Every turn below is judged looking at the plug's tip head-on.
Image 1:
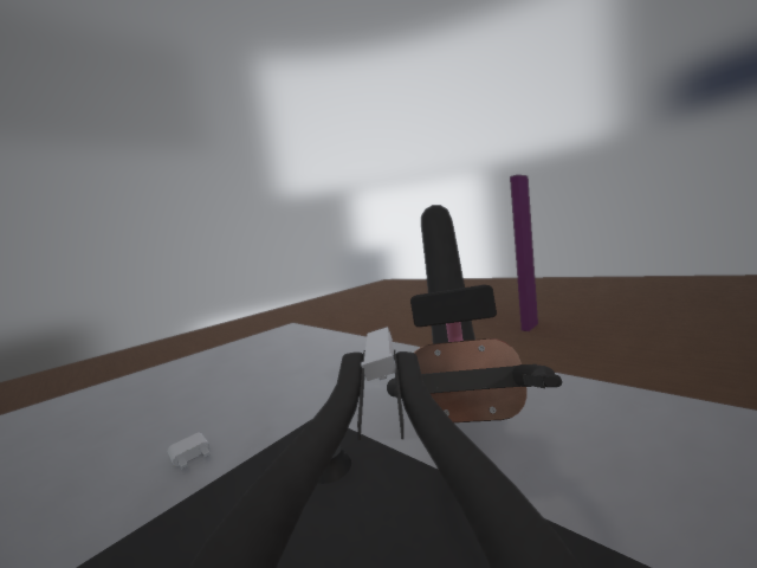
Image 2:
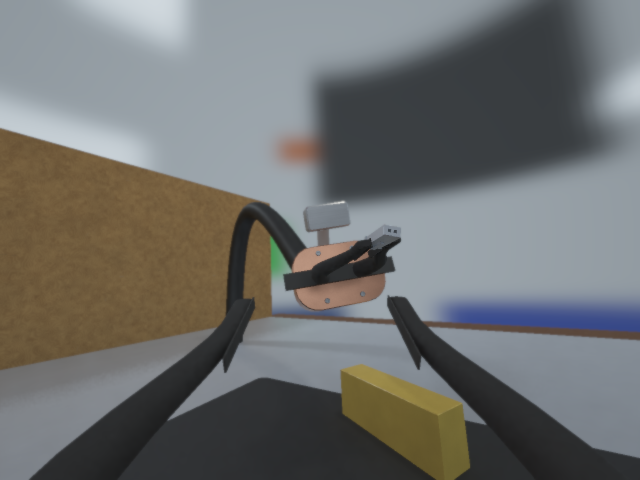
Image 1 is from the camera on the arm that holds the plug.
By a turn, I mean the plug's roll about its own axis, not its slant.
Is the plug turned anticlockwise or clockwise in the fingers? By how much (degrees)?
clockwise, 18°
